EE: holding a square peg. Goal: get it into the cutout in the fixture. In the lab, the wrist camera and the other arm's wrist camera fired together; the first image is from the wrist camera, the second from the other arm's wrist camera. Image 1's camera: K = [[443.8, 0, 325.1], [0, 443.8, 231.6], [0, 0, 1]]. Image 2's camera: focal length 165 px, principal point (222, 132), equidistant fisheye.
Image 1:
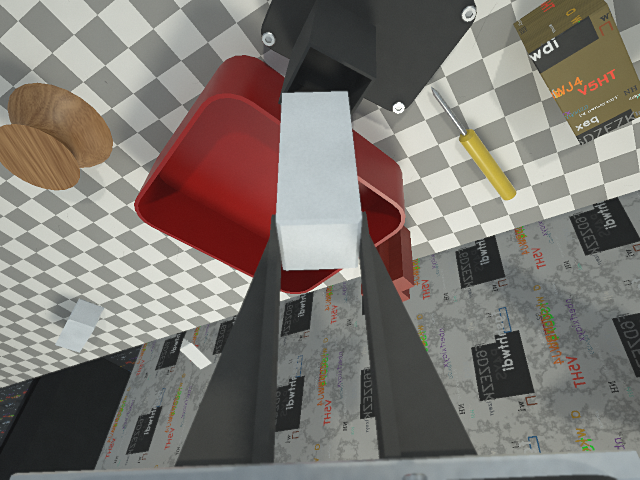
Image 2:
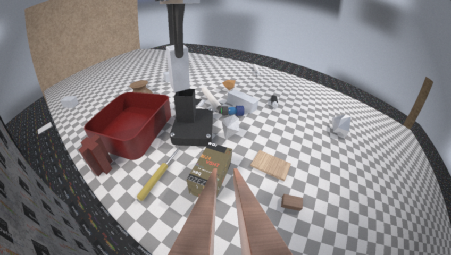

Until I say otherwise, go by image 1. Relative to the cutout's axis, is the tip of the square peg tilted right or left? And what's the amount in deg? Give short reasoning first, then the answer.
Tip at (315, 117)
50 mm back along its center line: (318, 207)
If it were straight, that would be at (303, 201)
The difference has a component of 16.2 px right
At about 2.97 px/mm, that's 16.2 / 2.97 = 5.5 mm
Its back end leans asin(5.5 / 50) = 6° that way, so its tip points left
Answer: Left, 6 degrees
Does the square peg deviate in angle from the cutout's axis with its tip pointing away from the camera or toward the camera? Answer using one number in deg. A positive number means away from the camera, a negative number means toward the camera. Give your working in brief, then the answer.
Tip at (315, 117)
50 mm back along its center line: (318, 207)
If it were straight, that would be at (303, 201)
The difference has a component of 4.0 px away from the camera
At about 2.13 px/mm, that's 4.0 / 2.13 = 1.9 mm
Its back end leans asin(1.9 / 50) = 2° that way, so its tip points toward the camera
Answer: -2
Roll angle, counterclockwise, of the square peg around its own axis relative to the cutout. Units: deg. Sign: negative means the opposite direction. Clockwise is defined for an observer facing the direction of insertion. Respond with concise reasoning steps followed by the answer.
Across its tip, its midline runs from (287, 118) to (343, 116)
Matched to the cutout, that would run from (290, 107) to (340, 127)
So it's rolled about 28° counterclockwise
Answer: +28
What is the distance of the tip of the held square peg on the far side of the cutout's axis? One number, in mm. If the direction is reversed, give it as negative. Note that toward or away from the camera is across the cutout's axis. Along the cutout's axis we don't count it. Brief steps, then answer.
Image 1: tip at (315, 117), cutout at (325, 91)
Image 2: tip at (179, 87), cutout at (184, 92)
Let g be the gap along the axis, d the offset away from image 1's camera, and s the offset to the right in image 1
s ≈ -2.5 mm
In image 1 it looks 10.7 mm out along the axis: 0.5 g + 0.86 d + 0.01 s = 10.7
In image 2 it looks 9.1 mm out along the axis: 0.9 g - 0.06 d - 0.43 s = 9.1
Solving: g = 9.4 mm, d = 7.0 mm
Answer: +7.0
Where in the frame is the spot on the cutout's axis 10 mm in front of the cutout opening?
(323, 104)
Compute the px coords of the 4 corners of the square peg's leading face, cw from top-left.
(285, 93), (344, 92), (343, 139), (289, 140)
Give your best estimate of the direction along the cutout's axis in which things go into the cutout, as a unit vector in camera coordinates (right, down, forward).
[0.07, -0.74, 0.67]
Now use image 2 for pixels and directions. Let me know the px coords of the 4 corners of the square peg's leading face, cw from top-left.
(171, 85), (184, 82), (189, 88), (175, 92)
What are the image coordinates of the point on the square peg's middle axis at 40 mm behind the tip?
(177, 64)
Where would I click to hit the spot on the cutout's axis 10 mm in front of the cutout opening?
(184, 86)
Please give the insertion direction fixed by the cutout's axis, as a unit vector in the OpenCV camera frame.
[-0.06, 0.77, 0.64]
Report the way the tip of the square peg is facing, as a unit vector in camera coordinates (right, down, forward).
[-0.06, 0.69, 0.72]
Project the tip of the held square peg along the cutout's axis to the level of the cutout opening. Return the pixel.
(180, 92)
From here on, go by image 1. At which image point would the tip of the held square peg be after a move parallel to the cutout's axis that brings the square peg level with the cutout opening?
(317, 105)
